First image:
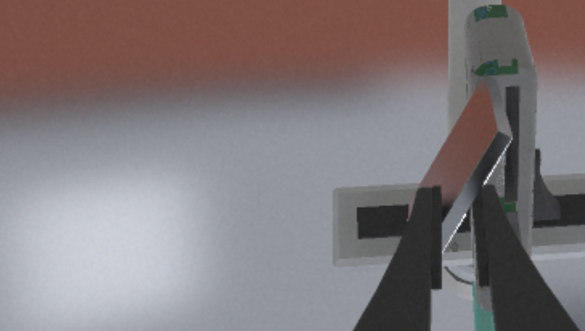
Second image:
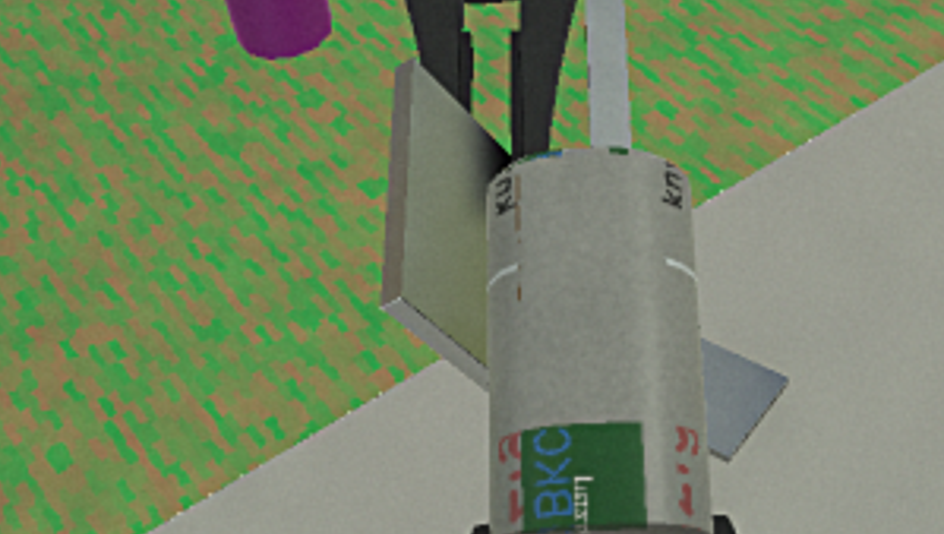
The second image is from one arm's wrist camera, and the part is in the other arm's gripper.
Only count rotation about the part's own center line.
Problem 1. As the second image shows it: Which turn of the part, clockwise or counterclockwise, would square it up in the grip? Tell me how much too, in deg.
32° clockwise
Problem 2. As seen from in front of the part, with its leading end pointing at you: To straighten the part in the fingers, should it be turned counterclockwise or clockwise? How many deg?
32° clockwise
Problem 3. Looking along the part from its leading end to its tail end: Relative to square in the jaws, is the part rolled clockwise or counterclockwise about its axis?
Counterclockwise
